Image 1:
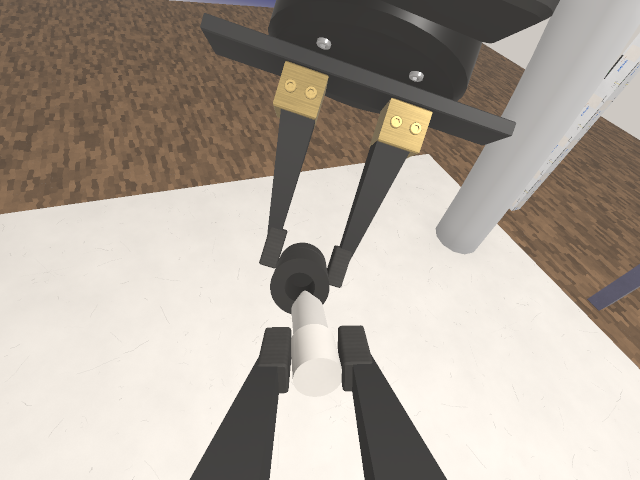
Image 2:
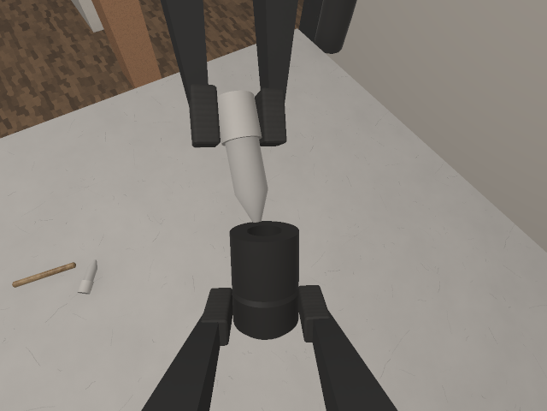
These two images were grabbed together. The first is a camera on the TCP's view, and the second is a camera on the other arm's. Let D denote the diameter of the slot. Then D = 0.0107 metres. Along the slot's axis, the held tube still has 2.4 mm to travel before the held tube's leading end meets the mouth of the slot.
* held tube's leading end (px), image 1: (304, 293)
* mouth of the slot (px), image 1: (299, 287)
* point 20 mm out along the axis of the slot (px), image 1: (297, 309)
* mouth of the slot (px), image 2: (264, 230)
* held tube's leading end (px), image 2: (257, 221)
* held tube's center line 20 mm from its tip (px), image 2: (244, 156)
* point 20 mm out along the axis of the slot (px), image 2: (263, 163)
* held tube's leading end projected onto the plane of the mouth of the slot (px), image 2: (257, 229)
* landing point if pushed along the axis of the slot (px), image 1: (305, 291)

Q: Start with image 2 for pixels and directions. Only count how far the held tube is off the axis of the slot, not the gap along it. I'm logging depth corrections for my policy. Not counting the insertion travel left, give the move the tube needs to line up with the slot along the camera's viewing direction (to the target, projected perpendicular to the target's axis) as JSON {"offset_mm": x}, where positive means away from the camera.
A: {"offset_mm": -0.9}

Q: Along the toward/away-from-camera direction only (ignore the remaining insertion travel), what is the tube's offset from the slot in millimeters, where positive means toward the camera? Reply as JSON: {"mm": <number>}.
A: {"mm": -0.9}

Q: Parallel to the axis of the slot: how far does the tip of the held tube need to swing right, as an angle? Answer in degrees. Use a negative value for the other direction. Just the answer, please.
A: -9

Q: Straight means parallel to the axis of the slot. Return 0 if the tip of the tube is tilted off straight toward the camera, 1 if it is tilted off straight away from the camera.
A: 0

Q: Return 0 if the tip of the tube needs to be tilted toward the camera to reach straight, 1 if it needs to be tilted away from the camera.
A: 1
